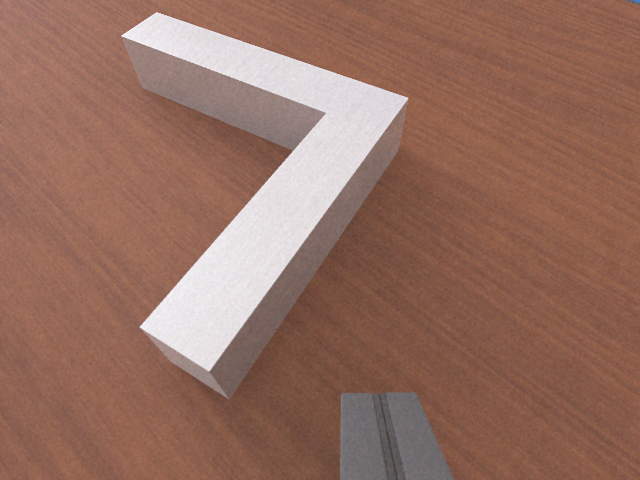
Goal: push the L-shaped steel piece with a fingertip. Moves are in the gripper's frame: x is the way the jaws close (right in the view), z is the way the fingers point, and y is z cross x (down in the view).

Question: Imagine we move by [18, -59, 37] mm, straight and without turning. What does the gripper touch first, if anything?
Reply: Nothing

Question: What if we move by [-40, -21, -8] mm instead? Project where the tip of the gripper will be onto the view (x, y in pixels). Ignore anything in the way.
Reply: [217, 377]

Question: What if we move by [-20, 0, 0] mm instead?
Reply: [303, 429]

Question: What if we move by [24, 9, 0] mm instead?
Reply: [462, 456]
